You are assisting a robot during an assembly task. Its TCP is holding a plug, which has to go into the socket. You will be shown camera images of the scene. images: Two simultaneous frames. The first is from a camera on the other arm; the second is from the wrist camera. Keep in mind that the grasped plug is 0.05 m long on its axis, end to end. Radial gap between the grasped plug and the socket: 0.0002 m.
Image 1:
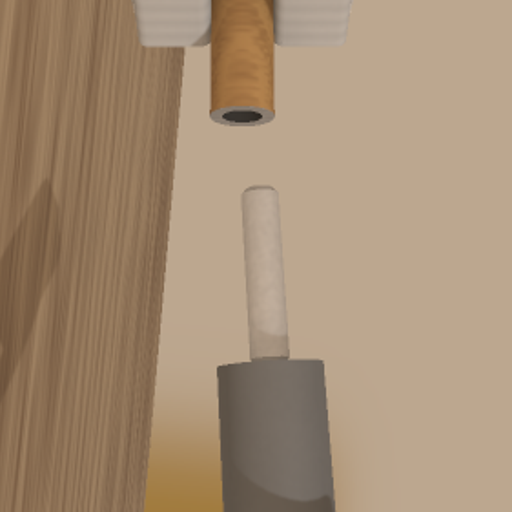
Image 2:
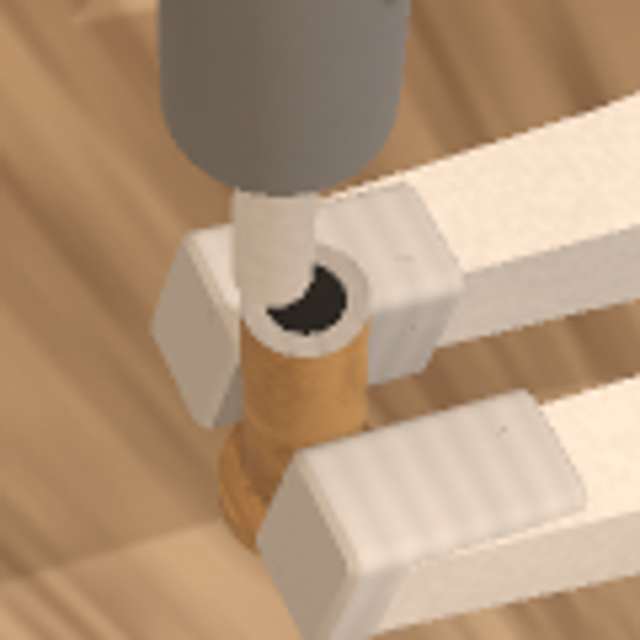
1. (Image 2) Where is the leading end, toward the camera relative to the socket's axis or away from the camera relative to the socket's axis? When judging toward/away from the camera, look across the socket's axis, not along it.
Toward
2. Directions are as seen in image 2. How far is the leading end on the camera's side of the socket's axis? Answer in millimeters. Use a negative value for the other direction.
3
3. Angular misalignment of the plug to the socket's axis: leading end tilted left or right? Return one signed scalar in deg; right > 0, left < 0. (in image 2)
-1.2
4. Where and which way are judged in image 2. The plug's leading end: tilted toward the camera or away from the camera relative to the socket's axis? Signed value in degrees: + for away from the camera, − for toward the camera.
2.9
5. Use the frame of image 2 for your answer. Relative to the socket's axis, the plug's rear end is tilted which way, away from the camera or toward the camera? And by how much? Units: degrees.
2.9° toward
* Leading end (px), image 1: [259, 188]
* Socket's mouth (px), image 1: [242, 116]
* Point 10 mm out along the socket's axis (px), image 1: [242, 208]
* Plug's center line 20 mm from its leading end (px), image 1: [271, 385]
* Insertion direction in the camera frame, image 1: [0.00, -0.94, 0.35]
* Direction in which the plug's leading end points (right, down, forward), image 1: [-0.05, -0.94, 0.35]
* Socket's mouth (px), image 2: [305, 299]
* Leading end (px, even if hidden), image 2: [271, 276]
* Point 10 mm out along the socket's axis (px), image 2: [307, 198]
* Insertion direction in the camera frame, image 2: [0.00, 0.57, 0.82]
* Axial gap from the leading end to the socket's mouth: 7 mm
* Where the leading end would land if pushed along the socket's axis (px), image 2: [272, 346]
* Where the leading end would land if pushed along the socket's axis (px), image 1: [258, 124]
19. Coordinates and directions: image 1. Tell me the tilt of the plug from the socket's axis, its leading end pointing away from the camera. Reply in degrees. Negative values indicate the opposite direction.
-0.1
